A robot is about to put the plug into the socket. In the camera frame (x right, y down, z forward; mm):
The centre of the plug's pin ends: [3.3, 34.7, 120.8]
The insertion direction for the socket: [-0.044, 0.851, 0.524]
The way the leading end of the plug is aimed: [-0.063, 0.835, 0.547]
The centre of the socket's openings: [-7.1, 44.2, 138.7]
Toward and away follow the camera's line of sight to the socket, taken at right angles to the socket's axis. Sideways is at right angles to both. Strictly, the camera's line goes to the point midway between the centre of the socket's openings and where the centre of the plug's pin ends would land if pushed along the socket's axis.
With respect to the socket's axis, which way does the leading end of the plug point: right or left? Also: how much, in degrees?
left, 1 degree
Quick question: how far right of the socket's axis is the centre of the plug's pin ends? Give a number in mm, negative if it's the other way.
10
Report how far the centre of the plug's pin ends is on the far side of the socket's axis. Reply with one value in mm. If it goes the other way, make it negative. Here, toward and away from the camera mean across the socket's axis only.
-10
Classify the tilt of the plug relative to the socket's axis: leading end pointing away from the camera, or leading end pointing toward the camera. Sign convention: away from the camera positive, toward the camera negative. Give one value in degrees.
2
